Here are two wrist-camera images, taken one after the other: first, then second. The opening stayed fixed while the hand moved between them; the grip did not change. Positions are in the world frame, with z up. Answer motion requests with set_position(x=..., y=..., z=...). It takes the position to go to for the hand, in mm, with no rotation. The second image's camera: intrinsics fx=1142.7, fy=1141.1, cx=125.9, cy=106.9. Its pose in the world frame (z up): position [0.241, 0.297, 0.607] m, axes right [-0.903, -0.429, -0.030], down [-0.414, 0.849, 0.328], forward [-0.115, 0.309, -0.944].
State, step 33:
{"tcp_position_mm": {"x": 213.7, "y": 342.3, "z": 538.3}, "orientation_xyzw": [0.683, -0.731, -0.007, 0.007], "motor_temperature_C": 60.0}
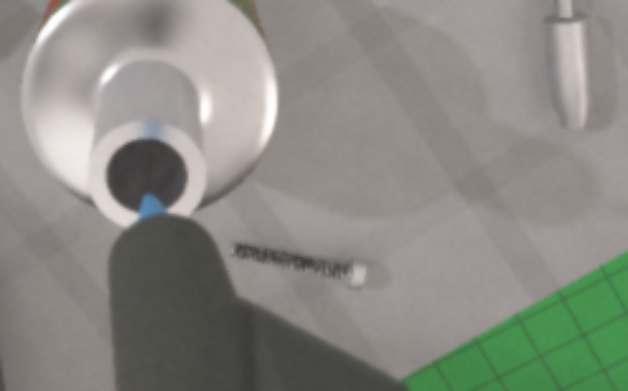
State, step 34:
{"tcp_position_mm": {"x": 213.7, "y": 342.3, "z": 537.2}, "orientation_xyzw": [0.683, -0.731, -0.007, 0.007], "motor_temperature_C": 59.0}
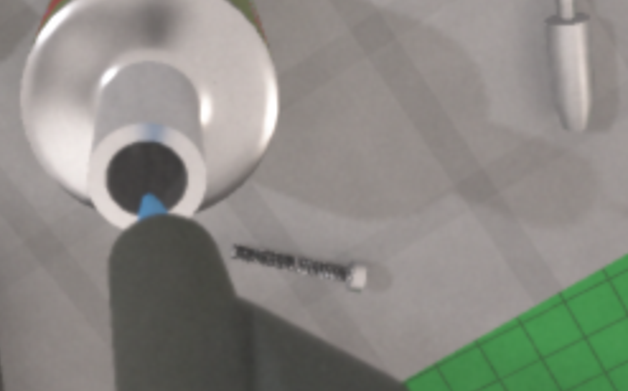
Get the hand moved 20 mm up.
set_position(x=213.7, y=342.3, z=557.2)

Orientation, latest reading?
[0.683, -0.731, -0.007, 0.007]
